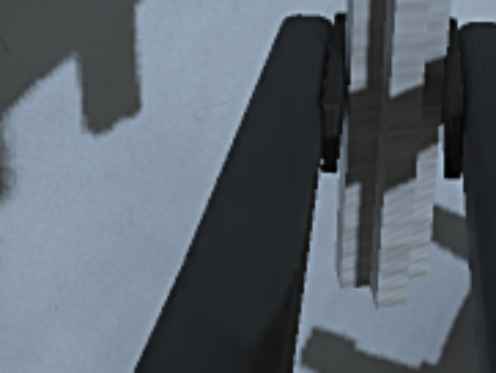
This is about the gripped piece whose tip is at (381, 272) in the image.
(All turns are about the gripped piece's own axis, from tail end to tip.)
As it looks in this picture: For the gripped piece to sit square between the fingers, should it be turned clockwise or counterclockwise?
clockwise
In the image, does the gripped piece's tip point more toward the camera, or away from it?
away
